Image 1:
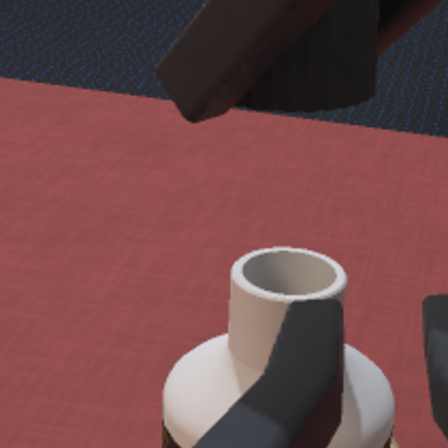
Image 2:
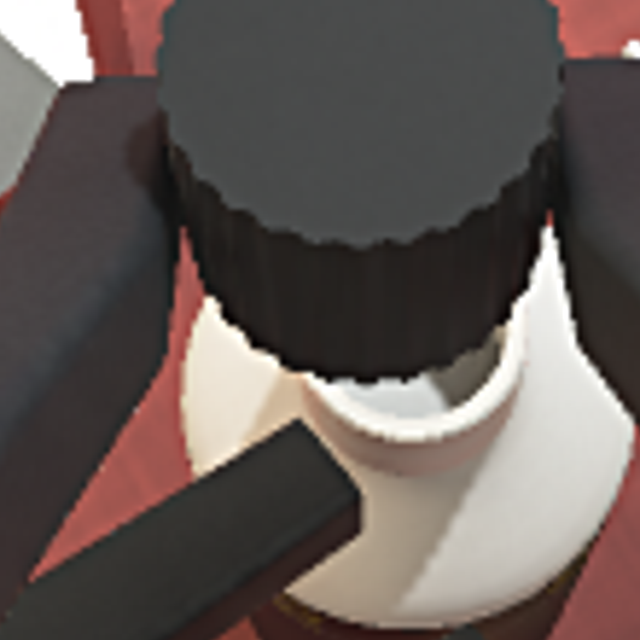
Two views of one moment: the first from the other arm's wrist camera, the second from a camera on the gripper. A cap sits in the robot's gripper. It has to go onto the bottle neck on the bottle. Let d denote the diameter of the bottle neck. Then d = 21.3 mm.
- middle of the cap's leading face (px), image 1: (294, 90)
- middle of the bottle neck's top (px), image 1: (289, 272)
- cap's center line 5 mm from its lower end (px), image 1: (294, 60)
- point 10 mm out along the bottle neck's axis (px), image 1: (293, 223)
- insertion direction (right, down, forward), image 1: [-0.09, 0.88, 0.47]
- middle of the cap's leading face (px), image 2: (365, 215)
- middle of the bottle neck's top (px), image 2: (411, 322)
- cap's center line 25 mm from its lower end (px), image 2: (359, 68)
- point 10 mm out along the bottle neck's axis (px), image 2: (412, 292)
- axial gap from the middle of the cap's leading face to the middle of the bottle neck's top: 36 mm
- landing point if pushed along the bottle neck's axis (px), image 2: (368, 336)
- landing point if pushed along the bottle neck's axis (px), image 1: (280, 281)

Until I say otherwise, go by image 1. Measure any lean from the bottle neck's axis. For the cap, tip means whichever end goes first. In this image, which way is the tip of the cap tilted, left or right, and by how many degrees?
Right, 4.5 degrees

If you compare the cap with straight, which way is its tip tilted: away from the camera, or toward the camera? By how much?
Toward the camera, 3.1 degrees

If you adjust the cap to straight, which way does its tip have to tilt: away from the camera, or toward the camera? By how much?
Away from the camera, 3.1 degrees

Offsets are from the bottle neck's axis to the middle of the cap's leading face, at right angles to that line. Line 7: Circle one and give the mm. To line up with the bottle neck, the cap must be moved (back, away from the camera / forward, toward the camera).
Back, away from the camera, 4 mm

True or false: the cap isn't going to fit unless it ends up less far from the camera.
False

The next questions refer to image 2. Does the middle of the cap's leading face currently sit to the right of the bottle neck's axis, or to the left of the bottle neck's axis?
left

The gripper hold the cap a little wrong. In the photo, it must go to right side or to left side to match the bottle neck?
Right side
